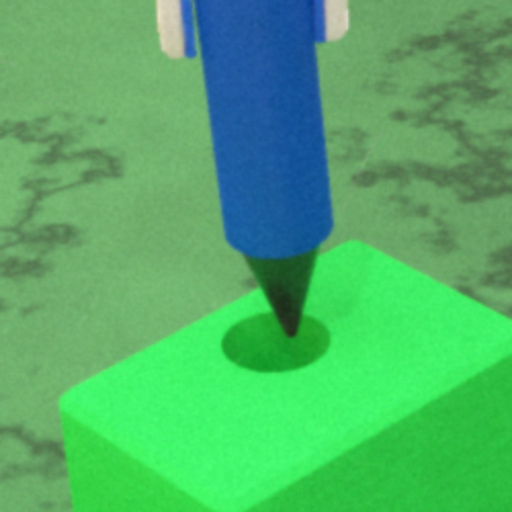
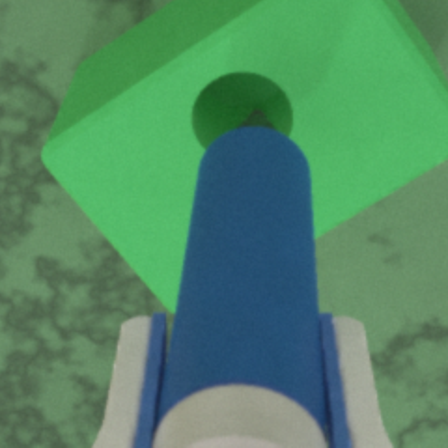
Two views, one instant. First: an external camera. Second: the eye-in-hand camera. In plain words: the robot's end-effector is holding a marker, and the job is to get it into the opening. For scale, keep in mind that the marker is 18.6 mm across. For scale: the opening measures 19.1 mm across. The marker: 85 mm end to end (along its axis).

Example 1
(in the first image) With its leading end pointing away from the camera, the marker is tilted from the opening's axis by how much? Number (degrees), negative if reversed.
1
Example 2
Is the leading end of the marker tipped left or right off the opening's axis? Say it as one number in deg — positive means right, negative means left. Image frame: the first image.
2
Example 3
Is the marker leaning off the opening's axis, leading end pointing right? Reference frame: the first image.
yes
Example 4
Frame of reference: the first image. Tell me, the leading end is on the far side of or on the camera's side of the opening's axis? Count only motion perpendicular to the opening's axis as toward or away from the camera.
far side
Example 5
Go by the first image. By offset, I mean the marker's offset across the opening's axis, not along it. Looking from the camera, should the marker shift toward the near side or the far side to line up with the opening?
Near side
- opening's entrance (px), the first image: (276, 341)
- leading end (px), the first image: (291, 334)
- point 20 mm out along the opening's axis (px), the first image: (268, 243)
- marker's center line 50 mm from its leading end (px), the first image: (262, 85)
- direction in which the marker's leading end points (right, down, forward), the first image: [0.13, 0.82, 0.55]
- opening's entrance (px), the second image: (242, 118)
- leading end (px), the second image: (257, 113)
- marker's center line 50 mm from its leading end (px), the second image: (248, 287)
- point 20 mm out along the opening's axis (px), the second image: (242, 173)
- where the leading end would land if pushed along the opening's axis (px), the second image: (257, 113)
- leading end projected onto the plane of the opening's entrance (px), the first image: (291, 335)
